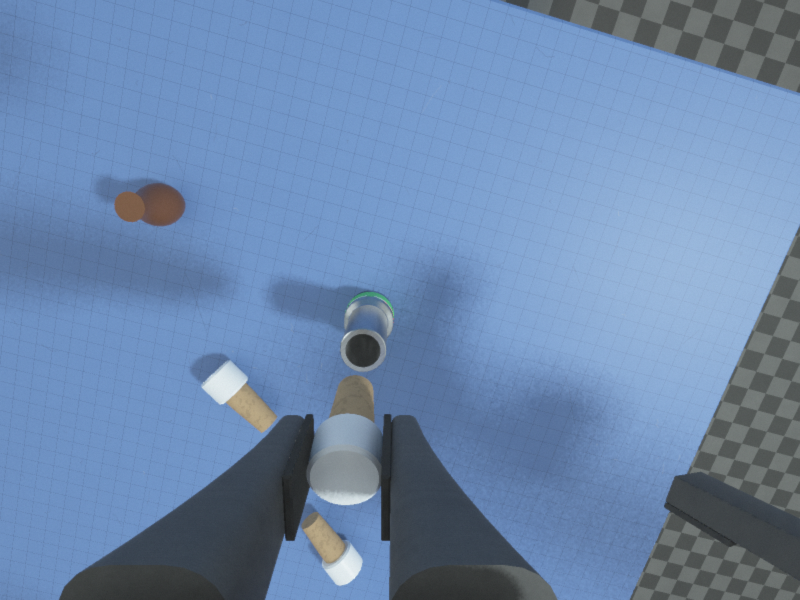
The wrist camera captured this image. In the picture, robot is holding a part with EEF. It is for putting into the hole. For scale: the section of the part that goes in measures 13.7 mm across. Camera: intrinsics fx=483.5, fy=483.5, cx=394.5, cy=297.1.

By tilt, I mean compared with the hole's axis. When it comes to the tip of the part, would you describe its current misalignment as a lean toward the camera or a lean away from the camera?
Toward
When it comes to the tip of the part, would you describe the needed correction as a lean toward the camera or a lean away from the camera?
Away
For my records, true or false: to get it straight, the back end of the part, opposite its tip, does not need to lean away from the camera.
True
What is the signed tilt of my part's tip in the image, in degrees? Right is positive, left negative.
-2.2°
